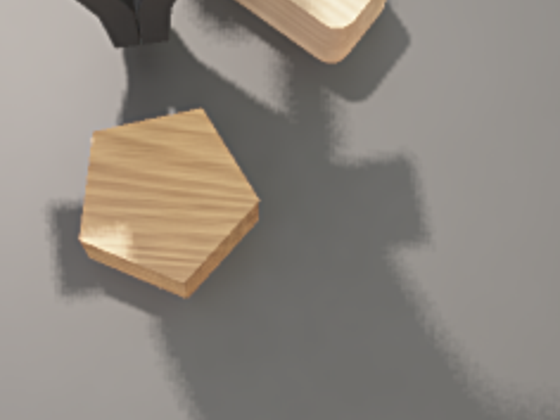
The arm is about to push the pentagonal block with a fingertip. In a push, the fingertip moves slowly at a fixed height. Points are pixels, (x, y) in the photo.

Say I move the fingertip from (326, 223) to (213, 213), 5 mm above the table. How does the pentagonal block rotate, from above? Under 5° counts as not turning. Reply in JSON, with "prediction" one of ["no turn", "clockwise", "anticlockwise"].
{"prediction": "no turn"}
